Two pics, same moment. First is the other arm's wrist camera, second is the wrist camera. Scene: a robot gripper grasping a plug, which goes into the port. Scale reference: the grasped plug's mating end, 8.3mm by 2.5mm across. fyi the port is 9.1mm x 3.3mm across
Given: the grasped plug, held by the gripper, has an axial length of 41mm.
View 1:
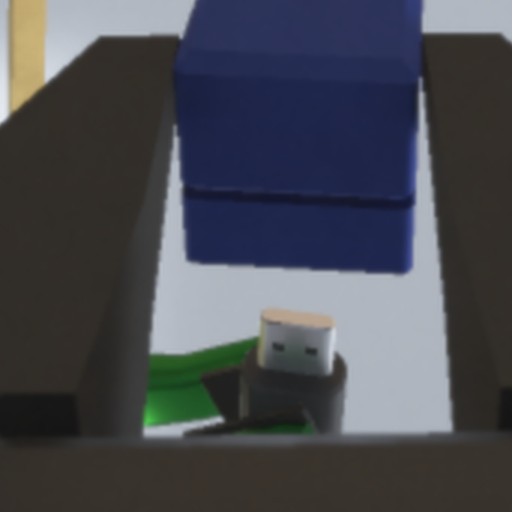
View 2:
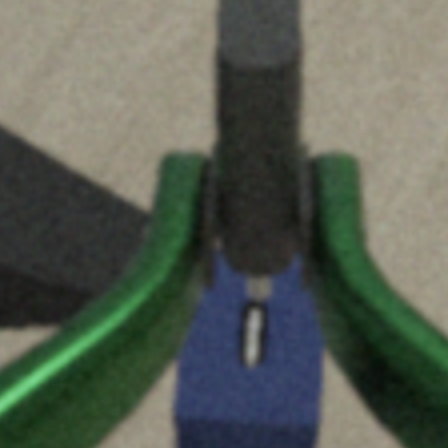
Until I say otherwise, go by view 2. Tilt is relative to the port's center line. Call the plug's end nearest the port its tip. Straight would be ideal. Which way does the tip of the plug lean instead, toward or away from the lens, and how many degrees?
Away from the lens, 3°

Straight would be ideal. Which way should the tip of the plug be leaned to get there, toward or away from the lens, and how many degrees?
Toward the lens, 3°

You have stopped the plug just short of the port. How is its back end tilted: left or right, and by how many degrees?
Left, 2°

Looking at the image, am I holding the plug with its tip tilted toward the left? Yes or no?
No

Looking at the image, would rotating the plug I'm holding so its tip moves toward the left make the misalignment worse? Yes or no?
No

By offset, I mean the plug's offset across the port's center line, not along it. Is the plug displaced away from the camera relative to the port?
No

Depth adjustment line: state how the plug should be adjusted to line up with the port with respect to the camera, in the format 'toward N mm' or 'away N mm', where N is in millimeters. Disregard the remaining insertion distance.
away 1 mm

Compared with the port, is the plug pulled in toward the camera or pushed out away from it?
Pulled in
